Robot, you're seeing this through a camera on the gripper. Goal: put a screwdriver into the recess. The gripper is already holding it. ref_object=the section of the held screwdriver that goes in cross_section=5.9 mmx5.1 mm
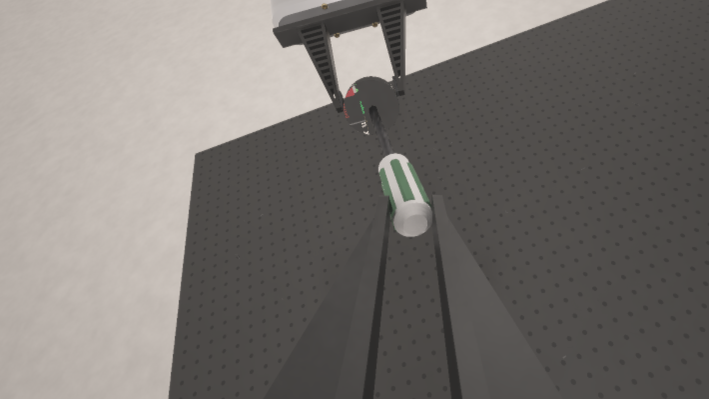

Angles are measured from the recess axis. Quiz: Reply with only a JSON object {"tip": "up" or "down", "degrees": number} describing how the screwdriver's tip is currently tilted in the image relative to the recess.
{"tip": "up", "degrees": 4}
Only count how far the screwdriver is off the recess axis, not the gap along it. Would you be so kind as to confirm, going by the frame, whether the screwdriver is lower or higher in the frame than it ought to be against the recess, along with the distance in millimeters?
Higher, 1.6 mm
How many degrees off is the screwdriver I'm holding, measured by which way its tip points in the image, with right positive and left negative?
-7°
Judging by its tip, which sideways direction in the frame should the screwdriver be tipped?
Right
